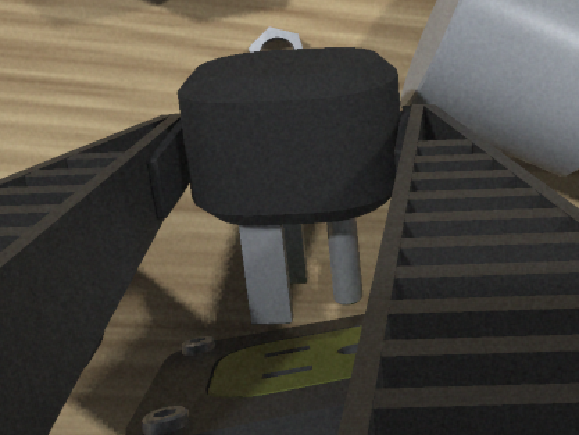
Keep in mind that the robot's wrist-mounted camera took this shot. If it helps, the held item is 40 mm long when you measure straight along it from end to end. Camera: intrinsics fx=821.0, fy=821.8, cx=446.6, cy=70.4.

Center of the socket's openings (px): (319, 355)
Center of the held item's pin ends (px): (312, 300)
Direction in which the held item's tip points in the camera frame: [0.06, 0.97, 0.24]
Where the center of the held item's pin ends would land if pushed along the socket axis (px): (319, 353)

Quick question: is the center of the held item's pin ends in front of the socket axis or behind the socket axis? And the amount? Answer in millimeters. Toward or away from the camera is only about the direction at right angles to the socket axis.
Behind, 1 mm

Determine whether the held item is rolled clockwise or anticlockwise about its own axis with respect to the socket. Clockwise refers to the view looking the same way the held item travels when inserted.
Clockwise

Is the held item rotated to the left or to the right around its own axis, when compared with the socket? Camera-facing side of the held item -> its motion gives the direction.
Left

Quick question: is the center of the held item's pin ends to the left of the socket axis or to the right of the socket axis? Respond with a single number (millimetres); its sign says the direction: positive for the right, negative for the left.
0

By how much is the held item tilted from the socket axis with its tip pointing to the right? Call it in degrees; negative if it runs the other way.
-1

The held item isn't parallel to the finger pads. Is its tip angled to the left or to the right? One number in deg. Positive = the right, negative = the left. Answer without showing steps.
1

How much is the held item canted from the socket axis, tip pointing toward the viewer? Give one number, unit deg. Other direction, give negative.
-18

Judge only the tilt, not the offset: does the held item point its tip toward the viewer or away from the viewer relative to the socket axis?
Away
